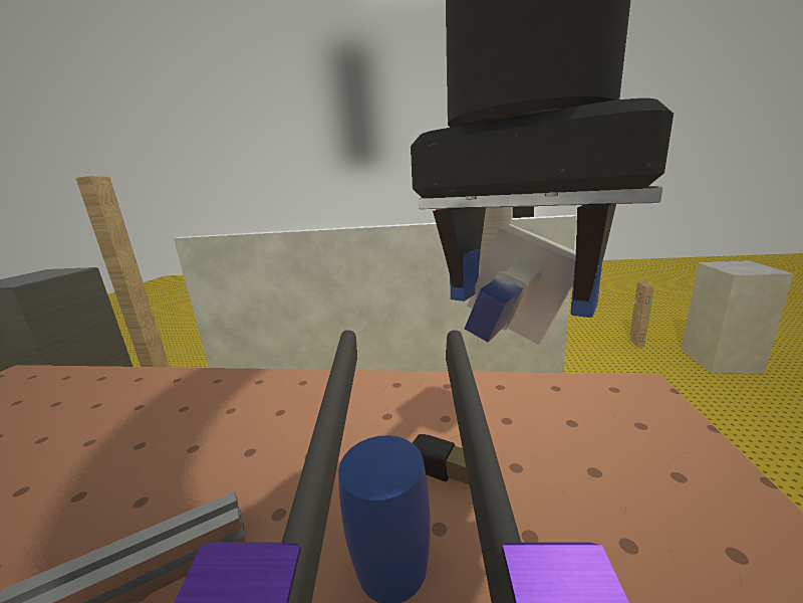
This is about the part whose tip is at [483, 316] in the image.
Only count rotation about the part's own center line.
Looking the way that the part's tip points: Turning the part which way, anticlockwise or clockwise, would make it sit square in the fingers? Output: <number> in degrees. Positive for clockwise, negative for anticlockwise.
22
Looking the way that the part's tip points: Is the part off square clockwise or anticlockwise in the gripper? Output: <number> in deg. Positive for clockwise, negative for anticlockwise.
-22
